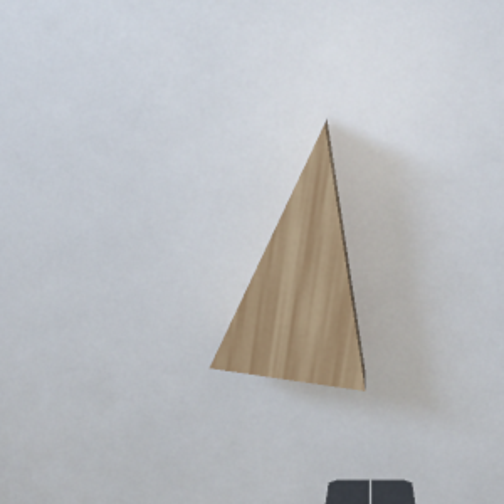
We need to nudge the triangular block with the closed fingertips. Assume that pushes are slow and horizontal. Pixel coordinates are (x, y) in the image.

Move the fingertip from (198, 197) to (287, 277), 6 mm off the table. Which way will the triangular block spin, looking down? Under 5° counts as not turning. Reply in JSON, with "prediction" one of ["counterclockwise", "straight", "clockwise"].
{"prediction": "straight"}
